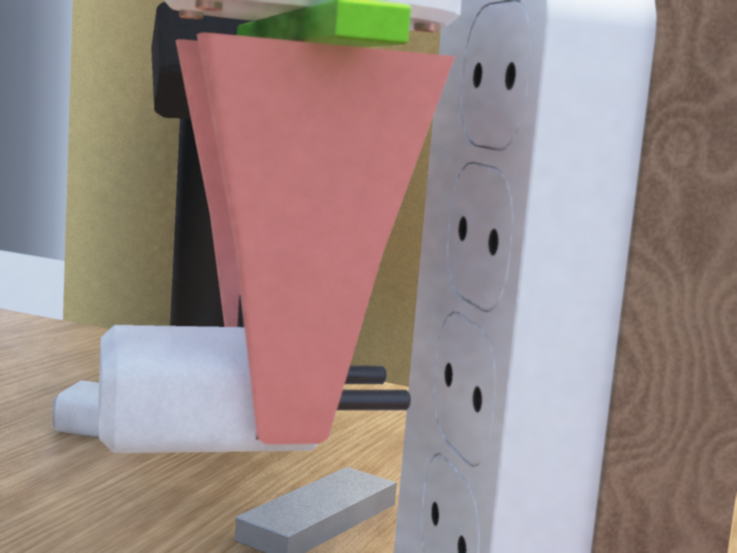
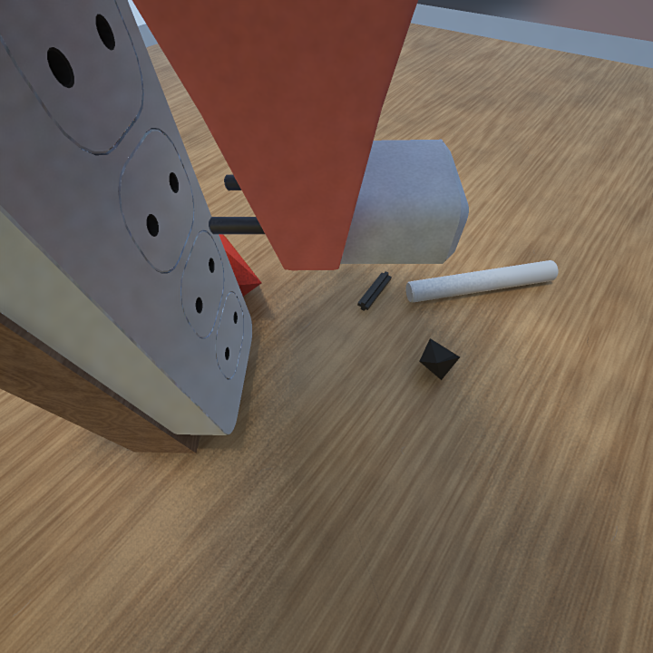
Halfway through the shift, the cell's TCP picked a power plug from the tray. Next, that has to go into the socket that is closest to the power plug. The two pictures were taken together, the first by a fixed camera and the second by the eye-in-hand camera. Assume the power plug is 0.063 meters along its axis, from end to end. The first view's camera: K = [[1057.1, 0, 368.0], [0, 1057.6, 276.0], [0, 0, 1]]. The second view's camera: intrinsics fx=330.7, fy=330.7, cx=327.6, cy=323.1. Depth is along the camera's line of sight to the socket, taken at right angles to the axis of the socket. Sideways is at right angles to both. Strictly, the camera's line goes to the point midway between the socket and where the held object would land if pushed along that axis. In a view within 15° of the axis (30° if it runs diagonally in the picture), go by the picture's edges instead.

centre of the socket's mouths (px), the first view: (462, 386)
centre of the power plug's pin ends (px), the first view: (395, 386)
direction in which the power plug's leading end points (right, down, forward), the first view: [0.96, 0.03, 0.26]
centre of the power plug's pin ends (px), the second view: (219, 202)
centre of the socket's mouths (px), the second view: (164, 202)
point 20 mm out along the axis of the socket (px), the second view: (235, 202)
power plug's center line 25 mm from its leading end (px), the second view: (309, 202)
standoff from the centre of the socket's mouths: 15 mm
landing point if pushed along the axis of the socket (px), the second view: (164, 203)
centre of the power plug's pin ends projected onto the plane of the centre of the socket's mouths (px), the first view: (462, 387)
